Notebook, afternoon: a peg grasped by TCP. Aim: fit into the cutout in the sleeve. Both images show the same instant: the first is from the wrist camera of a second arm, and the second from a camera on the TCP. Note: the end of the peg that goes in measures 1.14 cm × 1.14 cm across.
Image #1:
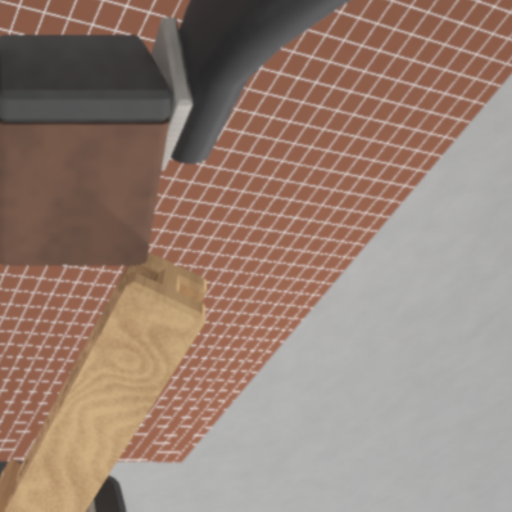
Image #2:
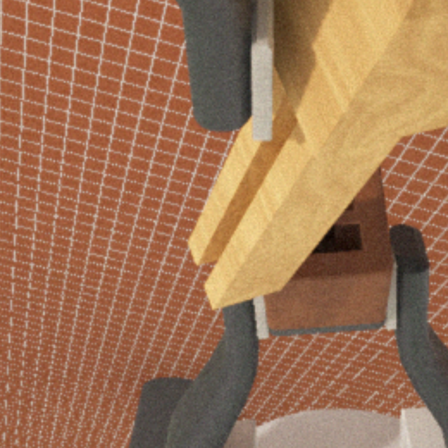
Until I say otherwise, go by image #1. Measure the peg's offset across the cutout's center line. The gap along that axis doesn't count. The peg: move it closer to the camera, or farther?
Farther
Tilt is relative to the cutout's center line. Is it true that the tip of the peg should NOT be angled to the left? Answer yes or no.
no
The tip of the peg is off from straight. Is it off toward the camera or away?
away
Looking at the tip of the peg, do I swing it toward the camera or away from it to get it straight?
Toward
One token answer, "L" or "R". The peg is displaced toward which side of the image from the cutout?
R
